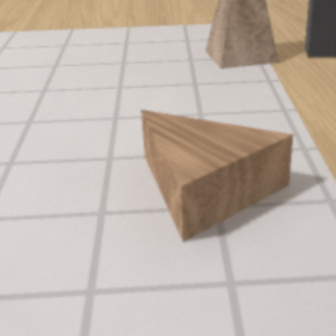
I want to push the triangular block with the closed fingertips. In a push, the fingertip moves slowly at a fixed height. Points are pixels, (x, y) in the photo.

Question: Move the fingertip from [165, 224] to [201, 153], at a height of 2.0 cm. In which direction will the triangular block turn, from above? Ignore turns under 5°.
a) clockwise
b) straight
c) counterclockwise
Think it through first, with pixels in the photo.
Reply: In the photo, it goes mostly up.
The center of mass is at [204, 166]. Projected to the push's height, it's at [203, 151].
The push's line passes through the center of mass.
Pushing up, through the center of mass, slides it with almost no turn.
Answer: b
